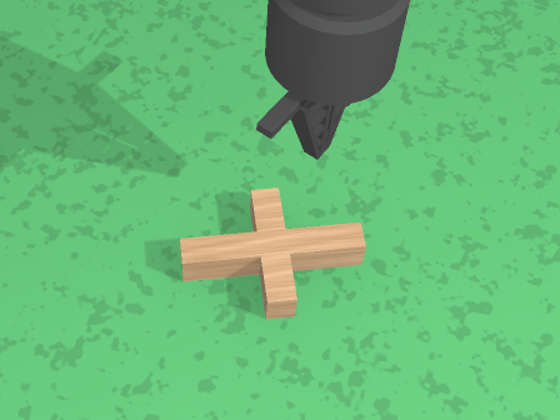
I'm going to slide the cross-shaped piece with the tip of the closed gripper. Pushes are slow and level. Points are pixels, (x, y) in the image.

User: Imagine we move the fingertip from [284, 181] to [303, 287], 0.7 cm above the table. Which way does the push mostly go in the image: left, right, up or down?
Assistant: down

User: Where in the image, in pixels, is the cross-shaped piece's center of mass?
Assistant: [272, 251]

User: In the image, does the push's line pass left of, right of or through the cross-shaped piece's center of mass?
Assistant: Right of it

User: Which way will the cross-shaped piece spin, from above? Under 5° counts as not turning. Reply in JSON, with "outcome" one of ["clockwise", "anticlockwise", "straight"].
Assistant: {"outcome": "clockwise"}
